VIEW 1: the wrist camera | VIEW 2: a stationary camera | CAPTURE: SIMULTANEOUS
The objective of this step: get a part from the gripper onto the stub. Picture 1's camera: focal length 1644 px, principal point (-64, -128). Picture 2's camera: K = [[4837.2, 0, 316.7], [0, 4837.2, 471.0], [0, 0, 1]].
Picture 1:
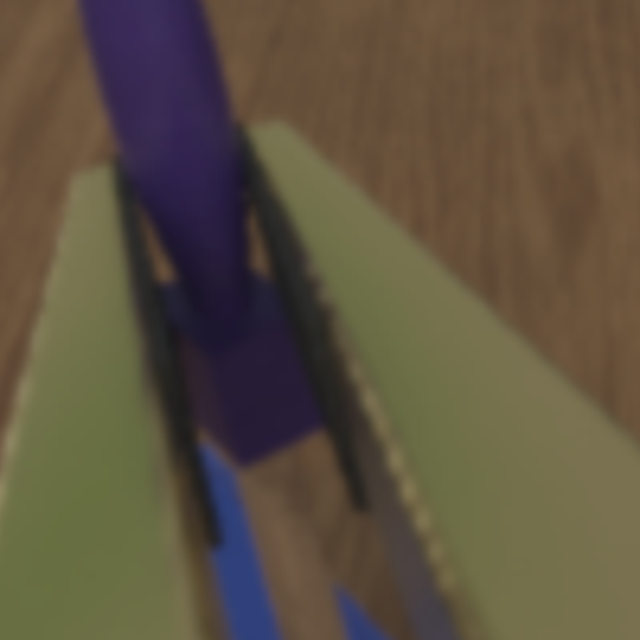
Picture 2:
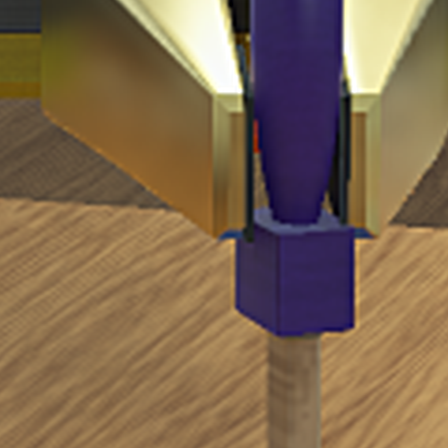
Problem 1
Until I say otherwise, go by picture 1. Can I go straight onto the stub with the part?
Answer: Yes. It's lined up and straight, so guide it straight on.

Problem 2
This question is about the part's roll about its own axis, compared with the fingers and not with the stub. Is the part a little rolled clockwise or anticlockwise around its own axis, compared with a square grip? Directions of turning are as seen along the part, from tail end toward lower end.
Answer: anticlockwise
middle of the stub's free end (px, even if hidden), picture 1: (255, 424)
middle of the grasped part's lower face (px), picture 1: (252, 412)
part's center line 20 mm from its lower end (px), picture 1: (195, 205)
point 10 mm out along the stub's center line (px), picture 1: (228, 323)
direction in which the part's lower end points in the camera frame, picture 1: [0.28, 0.92, 0.28]
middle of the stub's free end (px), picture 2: (294, 331)
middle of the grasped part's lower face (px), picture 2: (294, 321)
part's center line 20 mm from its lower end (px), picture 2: (296, 133)
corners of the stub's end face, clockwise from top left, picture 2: (263, 325), (299, 322), (325, 338), (289, 341)
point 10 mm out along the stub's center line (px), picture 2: (294, 238)
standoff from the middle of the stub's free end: 1 mm
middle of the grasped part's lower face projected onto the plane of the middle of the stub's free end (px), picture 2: (294, 331)
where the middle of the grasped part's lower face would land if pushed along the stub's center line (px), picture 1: (255, 424)
